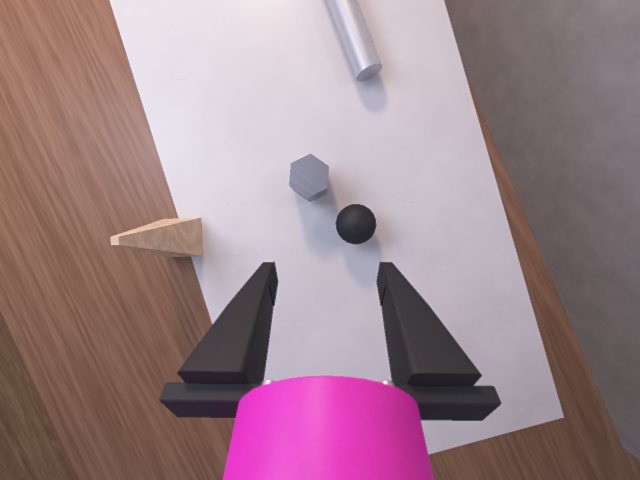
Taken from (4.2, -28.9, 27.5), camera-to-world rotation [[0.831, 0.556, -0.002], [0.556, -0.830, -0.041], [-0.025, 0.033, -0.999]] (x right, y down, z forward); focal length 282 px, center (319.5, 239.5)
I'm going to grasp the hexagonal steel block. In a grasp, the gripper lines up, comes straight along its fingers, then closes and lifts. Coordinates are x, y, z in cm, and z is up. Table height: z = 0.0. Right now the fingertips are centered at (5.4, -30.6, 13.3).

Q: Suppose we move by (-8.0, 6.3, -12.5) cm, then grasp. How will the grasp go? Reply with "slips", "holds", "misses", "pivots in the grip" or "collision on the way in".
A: collision on the way in

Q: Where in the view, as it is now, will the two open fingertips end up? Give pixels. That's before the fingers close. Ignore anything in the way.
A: (266, 150) and (320, 149)

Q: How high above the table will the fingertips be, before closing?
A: 0.8 cm
